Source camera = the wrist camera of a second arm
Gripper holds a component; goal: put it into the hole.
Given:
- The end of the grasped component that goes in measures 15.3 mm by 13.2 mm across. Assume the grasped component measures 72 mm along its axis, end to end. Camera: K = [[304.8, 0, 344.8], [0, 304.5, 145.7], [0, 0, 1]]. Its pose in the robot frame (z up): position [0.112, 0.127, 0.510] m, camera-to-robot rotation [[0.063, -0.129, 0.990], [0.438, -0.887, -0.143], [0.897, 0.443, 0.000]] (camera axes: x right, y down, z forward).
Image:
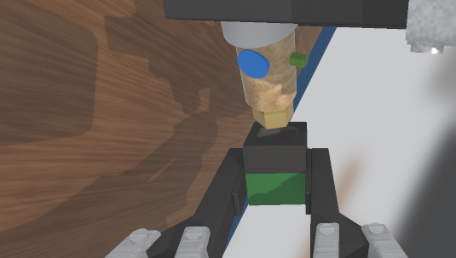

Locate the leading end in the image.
[274, 117]

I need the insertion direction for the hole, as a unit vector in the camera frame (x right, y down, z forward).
[-0.04, 0.90, 0.43]

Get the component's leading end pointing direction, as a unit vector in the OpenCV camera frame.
[-0.09, 0.68, 0.73]

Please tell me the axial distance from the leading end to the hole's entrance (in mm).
9

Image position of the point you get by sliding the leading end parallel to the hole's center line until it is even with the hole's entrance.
[275, 137]

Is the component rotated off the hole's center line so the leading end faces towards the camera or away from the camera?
Away

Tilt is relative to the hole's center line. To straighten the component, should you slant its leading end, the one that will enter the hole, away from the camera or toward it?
toward

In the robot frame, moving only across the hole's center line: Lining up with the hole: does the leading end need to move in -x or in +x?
+x

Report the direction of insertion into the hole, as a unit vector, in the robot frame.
[0.30, -0.88, 0.36]

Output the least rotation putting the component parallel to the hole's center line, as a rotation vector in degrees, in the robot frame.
[-4, -9, -19]

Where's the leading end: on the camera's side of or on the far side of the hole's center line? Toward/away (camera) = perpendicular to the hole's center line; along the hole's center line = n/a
Camera's side

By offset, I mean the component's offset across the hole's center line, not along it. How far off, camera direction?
6 mm too close to the camera.

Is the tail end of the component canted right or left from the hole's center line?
Left

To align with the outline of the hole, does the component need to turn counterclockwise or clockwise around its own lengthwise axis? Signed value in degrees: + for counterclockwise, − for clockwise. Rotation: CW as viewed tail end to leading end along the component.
17

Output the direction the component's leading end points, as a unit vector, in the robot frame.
[0.63, -0.75, 0.22]
